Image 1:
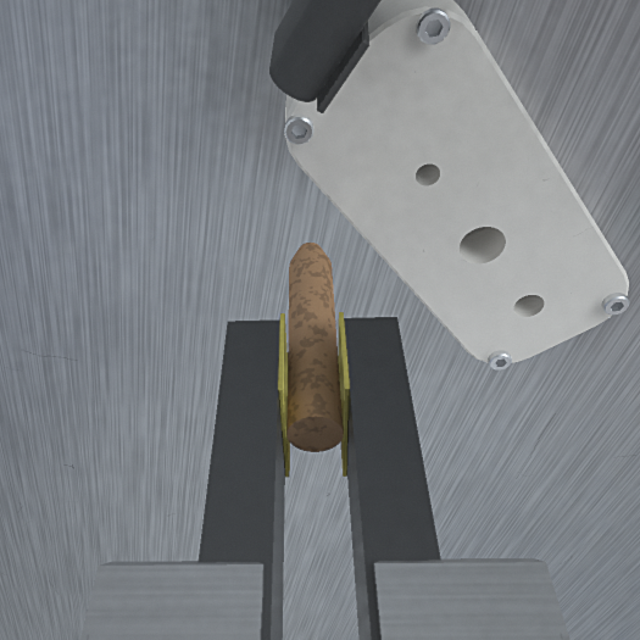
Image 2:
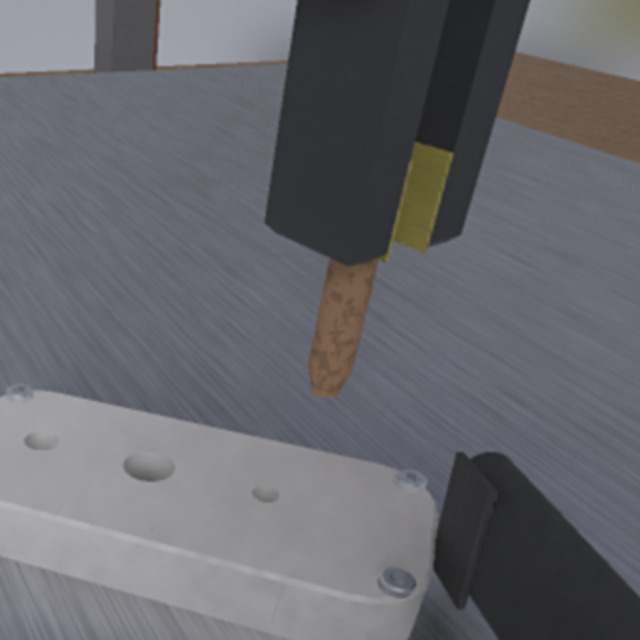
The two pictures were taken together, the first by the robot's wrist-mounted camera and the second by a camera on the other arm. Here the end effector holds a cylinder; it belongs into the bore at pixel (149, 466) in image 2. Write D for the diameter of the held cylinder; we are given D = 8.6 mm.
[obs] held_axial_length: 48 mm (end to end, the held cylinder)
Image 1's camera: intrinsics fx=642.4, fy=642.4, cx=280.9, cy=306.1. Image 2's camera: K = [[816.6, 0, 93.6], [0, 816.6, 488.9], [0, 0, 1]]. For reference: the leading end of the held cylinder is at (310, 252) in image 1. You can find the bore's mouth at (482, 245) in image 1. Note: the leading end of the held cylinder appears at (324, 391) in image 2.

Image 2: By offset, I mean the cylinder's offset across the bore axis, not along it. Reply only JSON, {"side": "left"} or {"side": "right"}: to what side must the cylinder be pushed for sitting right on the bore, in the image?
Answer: {"side": "left"}
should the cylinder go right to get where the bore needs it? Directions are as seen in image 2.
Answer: no
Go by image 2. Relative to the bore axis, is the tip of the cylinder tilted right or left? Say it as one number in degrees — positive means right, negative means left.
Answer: 0
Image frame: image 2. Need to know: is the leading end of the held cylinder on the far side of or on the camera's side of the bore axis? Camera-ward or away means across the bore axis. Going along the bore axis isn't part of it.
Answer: Far side
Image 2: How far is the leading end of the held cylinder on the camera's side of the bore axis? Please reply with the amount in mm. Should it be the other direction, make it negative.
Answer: -22
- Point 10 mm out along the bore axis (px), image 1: (492, 273)
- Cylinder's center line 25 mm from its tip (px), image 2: (350, 272)
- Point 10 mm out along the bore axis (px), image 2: (152, 422)
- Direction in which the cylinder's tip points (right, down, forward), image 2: [-0.02, 0.80, 0.60]
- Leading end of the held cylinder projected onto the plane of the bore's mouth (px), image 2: (316, 428)
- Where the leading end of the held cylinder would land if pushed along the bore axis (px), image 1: (309, 228)
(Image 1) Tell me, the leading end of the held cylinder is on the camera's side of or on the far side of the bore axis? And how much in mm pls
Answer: Camera's side, 15 mm
